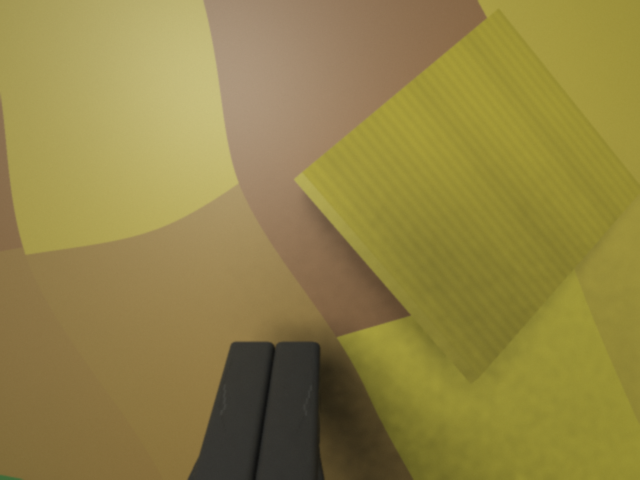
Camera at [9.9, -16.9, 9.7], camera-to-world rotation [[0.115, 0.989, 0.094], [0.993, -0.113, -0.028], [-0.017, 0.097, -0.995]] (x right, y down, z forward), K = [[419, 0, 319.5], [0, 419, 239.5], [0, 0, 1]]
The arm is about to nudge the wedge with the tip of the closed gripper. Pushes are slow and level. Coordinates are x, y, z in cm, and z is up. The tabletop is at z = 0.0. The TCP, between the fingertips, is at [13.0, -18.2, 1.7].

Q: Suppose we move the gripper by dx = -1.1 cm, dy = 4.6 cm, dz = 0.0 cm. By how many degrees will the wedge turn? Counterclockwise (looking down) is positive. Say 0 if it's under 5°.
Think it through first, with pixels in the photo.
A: The push goes from [277, 363] to [507, 286].
In the photo, it goes mostly right.
The center of mass is at [451, 207]. Projected to the push's height, it's at [466, 208].
The push's line passes below the center of mass.
Pushing right, below the center of mass, turns it counterclockwise.
Answer: 38

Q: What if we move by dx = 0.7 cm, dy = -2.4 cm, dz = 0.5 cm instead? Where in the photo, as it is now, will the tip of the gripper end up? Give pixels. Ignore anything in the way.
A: [154, 425]
